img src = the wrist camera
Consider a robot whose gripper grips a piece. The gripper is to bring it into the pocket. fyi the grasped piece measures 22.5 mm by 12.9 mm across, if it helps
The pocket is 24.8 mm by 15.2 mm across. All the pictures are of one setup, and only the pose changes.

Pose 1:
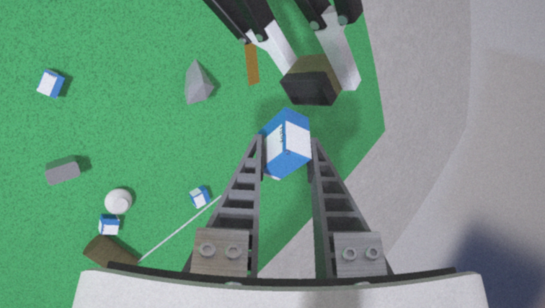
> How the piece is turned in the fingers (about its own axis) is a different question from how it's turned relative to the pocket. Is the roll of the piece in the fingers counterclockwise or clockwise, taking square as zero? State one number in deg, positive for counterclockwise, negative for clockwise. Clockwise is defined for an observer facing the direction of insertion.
-30
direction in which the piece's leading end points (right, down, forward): [0.04, -0.81, 0.58]

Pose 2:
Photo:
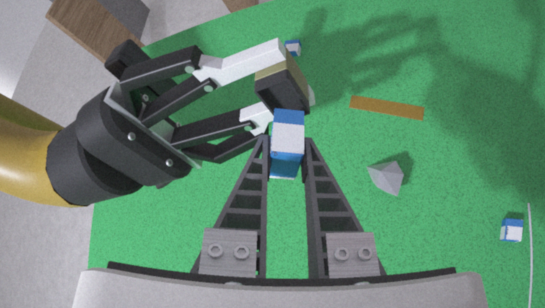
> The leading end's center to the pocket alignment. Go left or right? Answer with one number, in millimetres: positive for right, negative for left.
-1.3
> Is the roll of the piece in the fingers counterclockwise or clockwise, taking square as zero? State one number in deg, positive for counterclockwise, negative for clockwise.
0
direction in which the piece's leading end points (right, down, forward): [0.09, -0.83, 0.55]

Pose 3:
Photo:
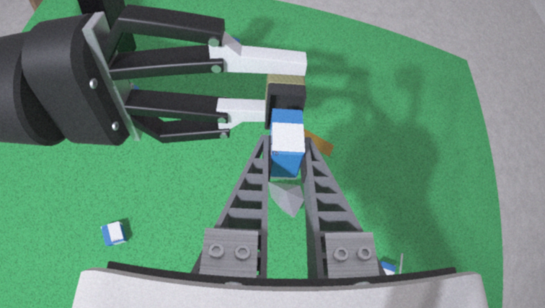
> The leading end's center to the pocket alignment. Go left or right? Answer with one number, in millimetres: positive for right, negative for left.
0.0
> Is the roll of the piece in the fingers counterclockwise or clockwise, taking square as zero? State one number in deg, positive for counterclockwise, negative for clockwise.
0
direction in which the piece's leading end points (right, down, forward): [0.04, -0.81, 0.58]

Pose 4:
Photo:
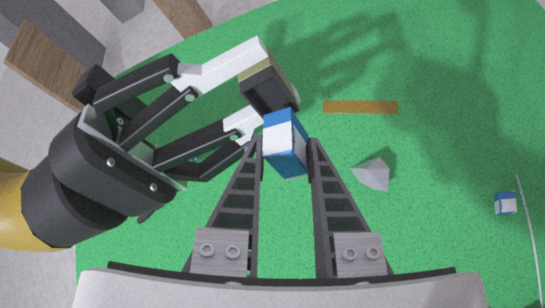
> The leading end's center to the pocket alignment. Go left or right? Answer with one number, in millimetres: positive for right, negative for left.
-4.4
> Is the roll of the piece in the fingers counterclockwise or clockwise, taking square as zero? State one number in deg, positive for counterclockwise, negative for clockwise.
30
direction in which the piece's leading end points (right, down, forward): [0.04, -0.81, 0.58]
